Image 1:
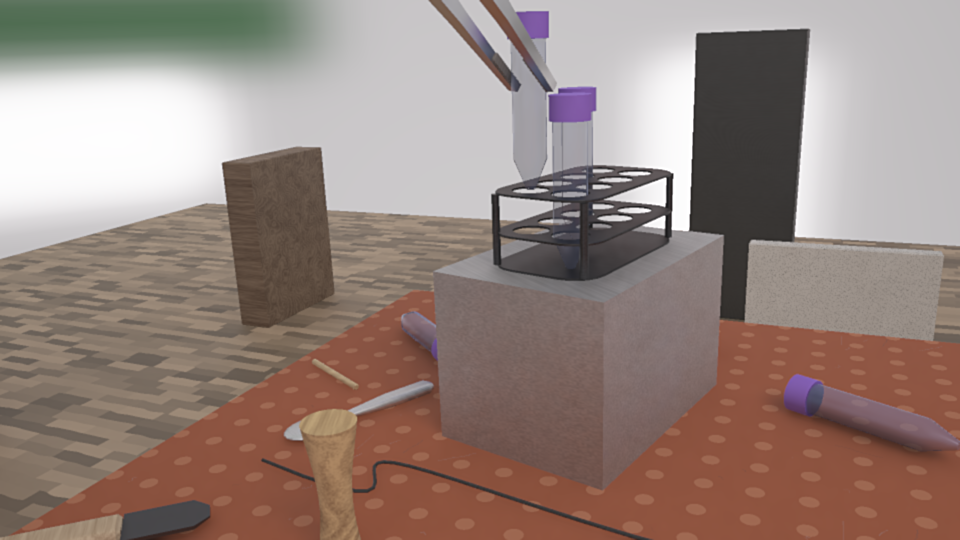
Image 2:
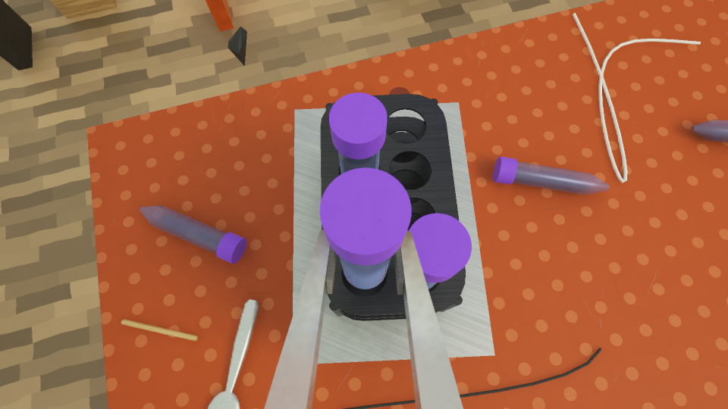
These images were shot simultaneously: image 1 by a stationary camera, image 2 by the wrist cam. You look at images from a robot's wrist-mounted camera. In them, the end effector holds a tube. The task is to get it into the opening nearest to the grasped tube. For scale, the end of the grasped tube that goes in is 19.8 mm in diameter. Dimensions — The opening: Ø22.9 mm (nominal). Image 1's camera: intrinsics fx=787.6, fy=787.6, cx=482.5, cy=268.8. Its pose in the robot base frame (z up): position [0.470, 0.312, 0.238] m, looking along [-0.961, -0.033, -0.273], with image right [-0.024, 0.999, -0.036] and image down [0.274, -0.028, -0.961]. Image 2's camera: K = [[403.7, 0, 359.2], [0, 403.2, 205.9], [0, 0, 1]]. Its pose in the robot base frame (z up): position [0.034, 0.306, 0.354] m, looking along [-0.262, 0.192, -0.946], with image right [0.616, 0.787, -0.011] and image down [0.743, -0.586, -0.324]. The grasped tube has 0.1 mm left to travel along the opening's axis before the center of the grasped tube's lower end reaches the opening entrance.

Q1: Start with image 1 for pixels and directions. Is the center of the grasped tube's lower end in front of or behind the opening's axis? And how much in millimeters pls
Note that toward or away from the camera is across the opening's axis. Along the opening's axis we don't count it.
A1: 0 mm

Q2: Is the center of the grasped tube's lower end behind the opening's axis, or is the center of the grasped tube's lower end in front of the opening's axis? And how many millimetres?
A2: 0 mm
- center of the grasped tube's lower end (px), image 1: (530, 189)
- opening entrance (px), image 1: (530, 189)
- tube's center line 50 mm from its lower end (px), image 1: (529, 103)
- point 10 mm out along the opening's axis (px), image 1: (530, 172)
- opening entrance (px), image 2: (364, 273)
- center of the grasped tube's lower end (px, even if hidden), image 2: (365, 273)
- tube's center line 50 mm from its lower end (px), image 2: (365, 251)
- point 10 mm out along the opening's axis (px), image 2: (364, 269)
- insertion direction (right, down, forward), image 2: [0.01, 0.32, 0.95]
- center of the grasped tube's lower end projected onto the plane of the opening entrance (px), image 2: (365, 273)
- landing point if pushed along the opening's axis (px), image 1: (530, 189)
